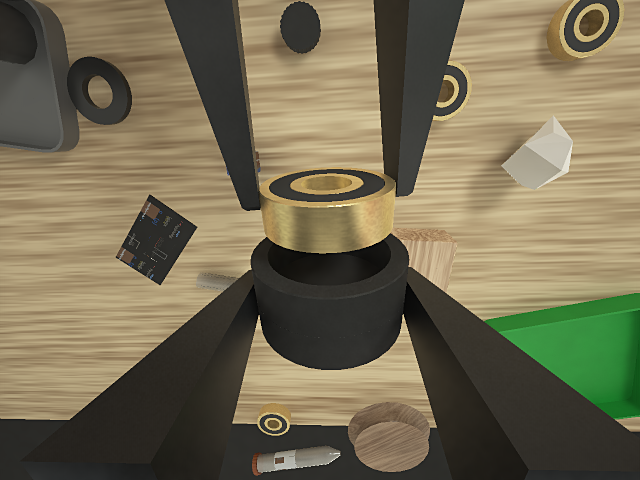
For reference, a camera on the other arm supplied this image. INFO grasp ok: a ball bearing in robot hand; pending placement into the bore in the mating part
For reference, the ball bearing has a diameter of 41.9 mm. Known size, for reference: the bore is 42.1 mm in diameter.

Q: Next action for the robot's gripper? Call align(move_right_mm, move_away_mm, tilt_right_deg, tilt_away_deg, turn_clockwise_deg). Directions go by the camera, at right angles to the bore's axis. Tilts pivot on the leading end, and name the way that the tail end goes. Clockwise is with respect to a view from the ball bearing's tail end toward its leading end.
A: align(0.0, -0.1, 0, 0, 0)

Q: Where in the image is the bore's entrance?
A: [328, 249]

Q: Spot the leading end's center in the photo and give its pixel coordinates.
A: [327, 222]

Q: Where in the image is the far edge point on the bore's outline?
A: [327, 225]

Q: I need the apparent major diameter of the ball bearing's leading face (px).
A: 128 px

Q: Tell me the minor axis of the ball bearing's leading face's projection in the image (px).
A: 52 px

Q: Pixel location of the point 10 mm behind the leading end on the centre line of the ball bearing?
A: [326, 193]

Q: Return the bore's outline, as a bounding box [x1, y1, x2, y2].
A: [268, 225, 390, 285]

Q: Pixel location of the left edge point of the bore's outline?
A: [268, 251]

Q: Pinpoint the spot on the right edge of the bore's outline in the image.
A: [389, 248]

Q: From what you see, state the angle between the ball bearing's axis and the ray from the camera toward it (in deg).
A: 67°

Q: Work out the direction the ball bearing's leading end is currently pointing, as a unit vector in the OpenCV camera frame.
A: [0.05, 0.89, 0.46]

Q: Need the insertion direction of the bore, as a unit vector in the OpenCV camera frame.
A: [0.05, 0.89, 0.46]

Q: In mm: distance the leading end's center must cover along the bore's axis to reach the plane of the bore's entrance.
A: 10.3 mm

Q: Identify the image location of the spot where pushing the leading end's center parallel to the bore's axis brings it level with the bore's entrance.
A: [328, 249]

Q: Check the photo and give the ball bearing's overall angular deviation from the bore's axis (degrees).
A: 0°
